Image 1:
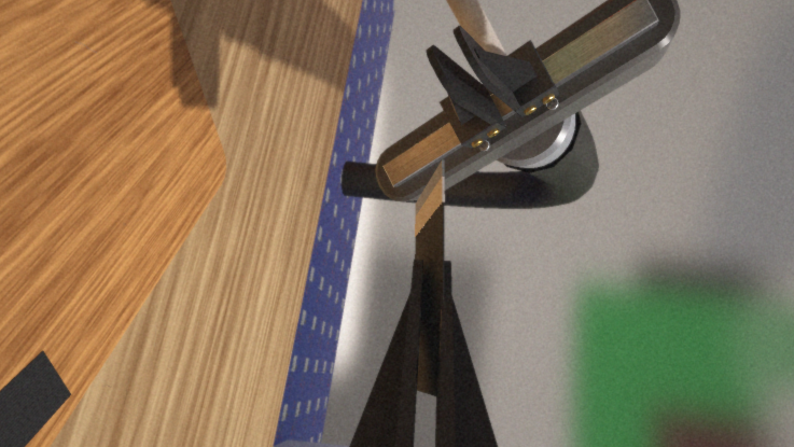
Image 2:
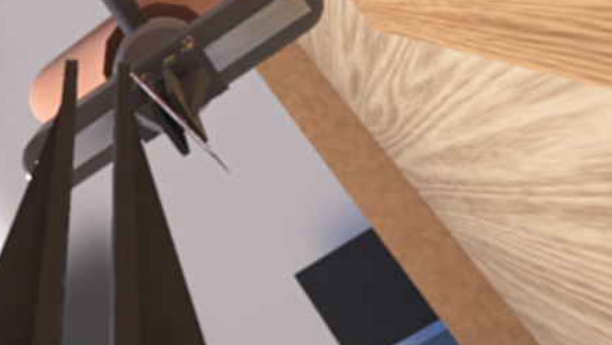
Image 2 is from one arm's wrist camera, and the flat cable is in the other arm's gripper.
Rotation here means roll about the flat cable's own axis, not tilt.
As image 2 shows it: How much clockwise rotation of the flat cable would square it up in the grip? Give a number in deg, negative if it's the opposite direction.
13
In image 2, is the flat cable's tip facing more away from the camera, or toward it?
Toward
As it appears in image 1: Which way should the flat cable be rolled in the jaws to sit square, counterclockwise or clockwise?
Counterclockwise
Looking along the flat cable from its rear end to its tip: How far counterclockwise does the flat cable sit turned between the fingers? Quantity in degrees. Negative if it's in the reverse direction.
-13
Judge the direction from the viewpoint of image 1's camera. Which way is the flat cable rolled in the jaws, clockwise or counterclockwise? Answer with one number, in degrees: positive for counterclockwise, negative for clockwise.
-13
